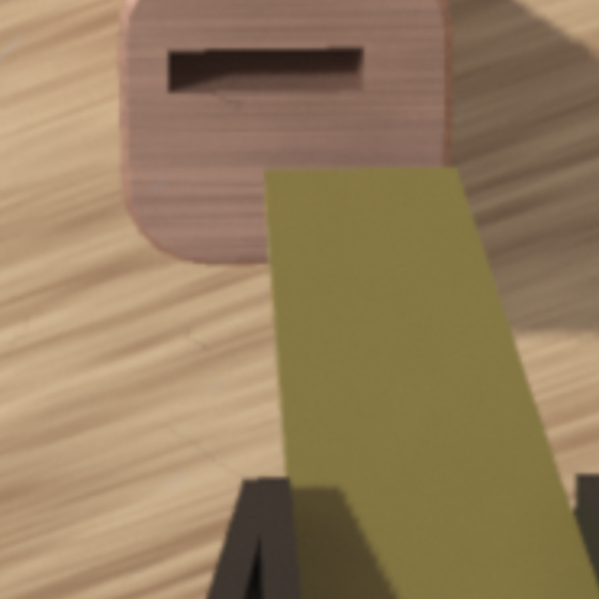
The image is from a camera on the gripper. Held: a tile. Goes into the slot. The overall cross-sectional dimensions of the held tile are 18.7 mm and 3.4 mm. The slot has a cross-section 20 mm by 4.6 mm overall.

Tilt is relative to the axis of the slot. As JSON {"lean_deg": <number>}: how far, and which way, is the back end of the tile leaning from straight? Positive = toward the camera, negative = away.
{"lean_deg": -6}

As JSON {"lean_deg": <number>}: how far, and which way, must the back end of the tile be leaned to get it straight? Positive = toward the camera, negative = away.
{"lean_deg": 6}

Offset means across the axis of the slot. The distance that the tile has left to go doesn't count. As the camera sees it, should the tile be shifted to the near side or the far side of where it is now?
the near side

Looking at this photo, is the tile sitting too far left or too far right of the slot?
It's sitting too far right.

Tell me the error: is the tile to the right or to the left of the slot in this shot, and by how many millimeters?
To the right, 7.1 millimeters
